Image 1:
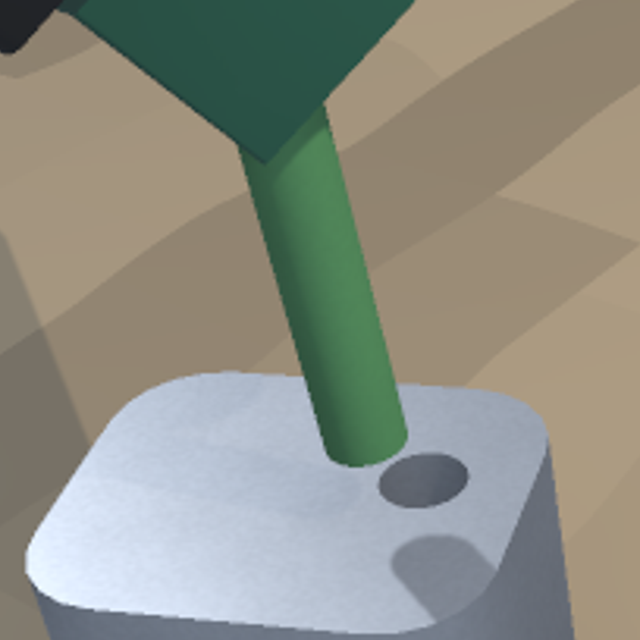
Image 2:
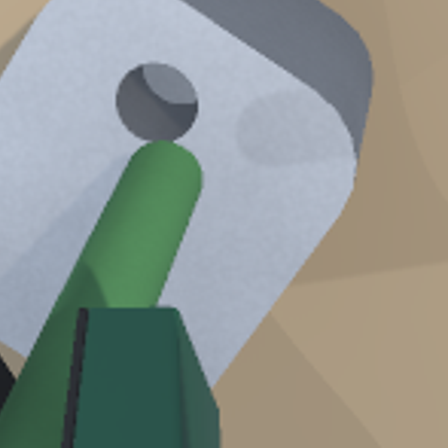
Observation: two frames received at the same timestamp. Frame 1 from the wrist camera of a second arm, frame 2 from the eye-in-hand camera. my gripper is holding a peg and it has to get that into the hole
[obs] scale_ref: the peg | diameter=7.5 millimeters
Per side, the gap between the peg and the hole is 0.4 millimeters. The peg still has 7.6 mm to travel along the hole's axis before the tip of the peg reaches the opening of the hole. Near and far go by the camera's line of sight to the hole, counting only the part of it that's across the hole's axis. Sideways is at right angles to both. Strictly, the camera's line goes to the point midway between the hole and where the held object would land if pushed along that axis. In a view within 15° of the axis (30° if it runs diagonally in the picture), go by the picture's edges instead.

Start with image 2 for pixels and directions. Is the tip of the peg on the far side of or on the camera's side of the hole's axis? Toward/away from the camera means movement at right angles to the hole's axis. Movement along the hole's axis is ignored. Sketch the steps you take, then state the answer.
Image 2: tip at (164, 177), hole at (156, 103)
Image 1: tip at (366, 440), hole at (423, 480)
Let g be the gap along the axis, d the offset away from image 2's camera, and s the offset to the right in image 2
s ≈ 4.3 mm
In image 2 it looks 5.5 mm out along the axis: 0.37 g + 0.93 d - 0.04 s = 5.5
In image 1 it looks 4.3 mm out along the axis: 0.8 g + 0.21 d - 0.56 s = 4.3
Solving: g = 7.6 mm, d = 3.1 mm
Answer: far side

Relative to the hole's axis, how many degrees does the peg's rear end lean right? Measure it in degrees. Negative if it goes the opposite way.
2

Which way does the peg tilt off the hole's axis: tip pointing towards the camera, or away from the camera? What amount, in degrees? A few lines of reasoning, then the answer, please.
If it were straight, the peg would be seen about 24° from end-on
It's seen about 27° from end-on
Its rear end leans 27 - 24 = 3° away from the camera, so its tip points towards the camera
Answer: towards, 3°
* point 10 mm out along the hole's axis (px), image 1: (407, 391)
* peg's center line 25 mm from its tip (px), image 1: (300, 196)
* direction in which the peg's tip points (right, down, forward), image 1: [0.11, 0.73, 0.68]
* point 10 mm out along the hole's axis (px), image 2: (135, 137)
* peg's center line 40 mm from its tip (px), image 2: (60, 411)
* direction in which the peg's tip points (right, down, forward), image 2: [-0.01, -0.40, 0.92]
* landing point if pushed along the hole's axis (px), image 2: (179, 149)
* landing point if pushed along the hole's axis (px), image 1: (379, 507)
